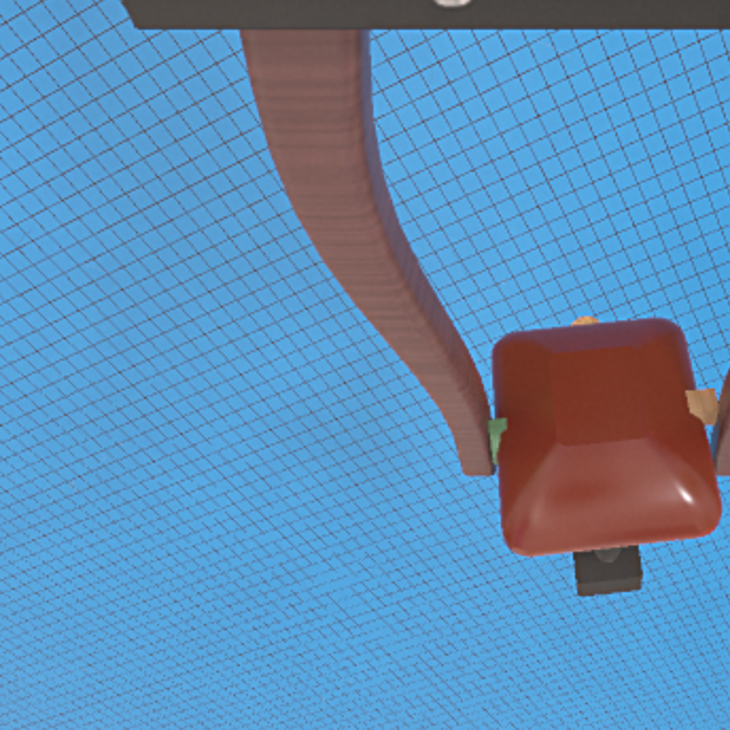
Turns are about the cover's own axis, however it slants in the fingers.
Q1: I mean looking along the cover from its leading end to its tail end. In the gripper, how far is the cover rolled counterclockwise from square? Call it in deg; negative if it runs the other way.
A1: -6.7
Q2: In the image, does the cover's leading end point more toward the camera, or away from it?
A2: Away
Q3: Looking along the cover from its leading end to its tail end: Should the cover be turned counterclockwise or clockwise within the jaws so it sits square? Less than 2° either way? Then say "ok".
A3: Counterclockwise
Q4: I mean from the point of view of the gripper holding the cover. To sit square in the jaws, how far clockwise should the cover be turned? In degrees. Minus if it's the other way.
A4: 6.7
